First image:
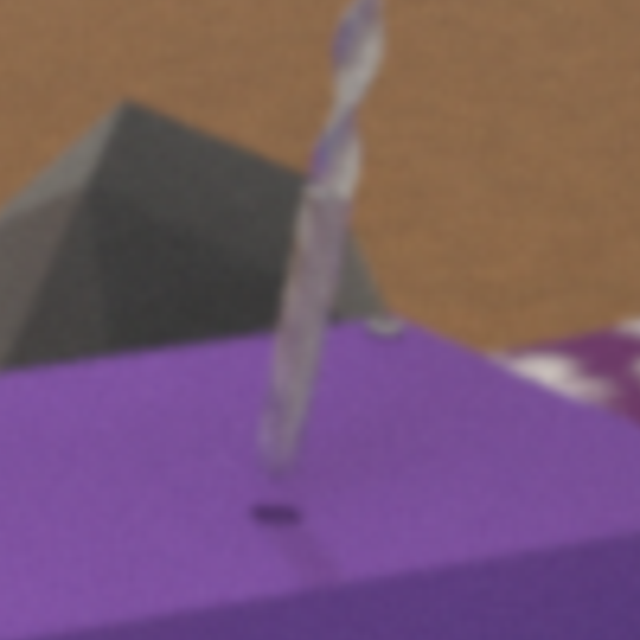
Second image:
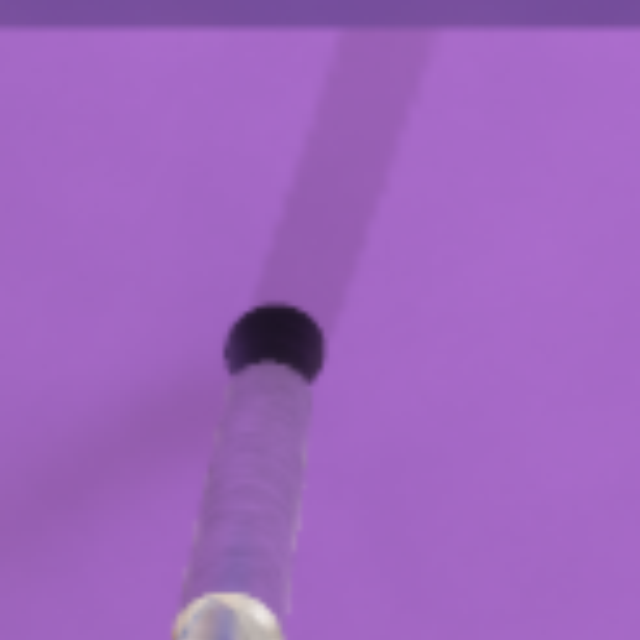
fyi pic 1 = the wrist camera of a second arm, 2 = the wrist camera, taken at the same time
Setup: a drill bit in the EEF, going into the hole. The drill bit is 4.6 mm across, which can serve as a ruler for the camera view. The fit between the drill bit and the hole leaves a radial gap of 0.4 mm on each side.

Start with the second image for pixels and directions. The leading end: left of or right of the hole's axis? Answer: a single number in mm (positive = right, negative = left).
-0.5

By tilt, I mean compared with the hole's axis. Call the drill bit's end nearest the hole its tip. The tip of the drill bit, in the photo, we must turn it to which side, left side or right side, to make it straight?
left

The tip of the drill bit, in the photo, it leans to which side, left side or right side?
right

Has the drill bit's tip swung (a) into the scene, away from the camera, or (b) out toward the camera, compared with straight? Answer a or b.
a

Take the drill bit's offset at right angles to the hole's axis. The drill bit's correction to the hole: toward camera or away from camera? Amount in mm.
Toward camera, 1.1 mm.
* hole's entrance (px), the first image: (275, 514)
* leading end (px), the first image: (276, 471)
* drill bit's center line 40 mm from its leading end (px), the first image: (349, 87)
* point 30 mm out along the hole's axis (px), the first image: (298, 230)
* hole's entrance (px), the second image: (275, 351)
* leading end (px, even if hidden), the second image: (269, 401)
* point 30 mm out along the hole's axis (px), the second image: (294, 610)
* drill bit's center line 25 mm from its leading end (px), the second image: (234, 599)
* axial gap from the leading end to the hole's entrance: 4.3 mm
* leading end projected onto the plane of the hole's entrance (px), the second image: (267, 370)
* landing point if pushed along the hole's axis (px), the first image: (273, 509)

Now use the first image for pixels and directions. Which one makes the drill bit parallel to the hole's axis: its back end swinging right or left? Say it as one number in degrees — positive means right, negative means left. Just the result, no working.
-6
